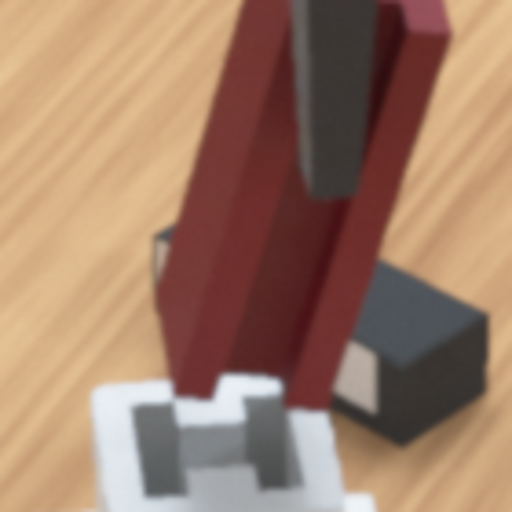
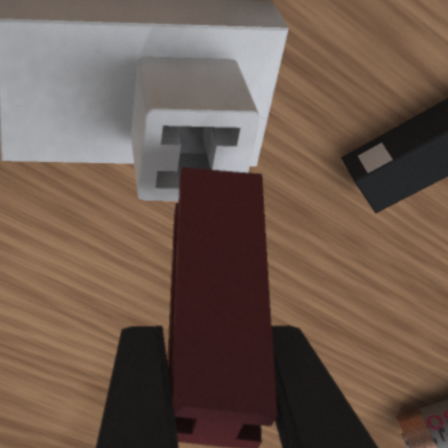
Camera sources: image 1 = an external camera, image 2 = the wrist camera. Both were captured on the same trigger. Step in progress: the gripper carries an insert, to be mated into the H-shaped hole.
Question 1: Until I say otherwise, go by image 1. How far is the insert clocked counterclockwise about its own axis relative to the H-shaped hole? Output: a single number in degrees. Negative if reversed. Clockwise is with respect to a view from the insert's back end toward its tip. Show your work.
Across its tip, its midline runs from [162, 345] to [314, 360]
Matched to the H-shaped hole, that would run from [162, 343] to [314, 361]
So it's rolled about 2° counterclockwise
Answer: 2

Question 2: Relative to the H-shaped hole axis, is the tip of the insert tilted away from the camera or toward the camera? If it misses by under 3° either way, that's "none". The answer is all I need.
away

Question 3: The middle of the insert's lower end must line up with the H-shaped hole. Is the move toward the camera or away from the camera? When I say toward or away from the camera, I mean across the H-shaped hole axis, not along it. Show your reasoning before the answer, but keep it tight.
Image 1: tip at [238, 352], H-shaped hole at [216, 445]
Image 2: tip at [215, 195], H-shaped hole at [196, 158]
Let g be the gap along the axis, d the offset away from image 1's camera, and s the offset to the right in image 1
s ≈ 3.2 mm
In image 1 it looks 11.8 mm out along the axis: 0.8 g + 0.6 d = 11.8
In image 2 it looks 2.6 mm across the axis (right is positive): 0.91 d - 0.42 s = 2.6
Solving: g = 11.5 mm, d = 4.3 mm
Answer: toward
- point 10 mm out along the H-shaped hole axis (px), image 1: [214, 382]
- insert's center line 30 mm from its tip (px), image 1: [294, 176]
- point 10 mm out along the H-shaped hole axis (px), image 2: [202, 180]
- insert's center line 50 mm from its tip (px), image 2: [216, 373]
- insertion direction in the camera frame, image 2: [-0.02, -0.61, 0.79]
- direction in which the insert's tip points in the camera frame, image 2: [0.11, -0.78, 0.62]
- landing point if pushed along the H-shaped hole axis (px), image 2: [209, 170]
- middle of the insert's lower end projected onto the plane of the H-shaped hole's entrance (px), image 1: [240, 425]
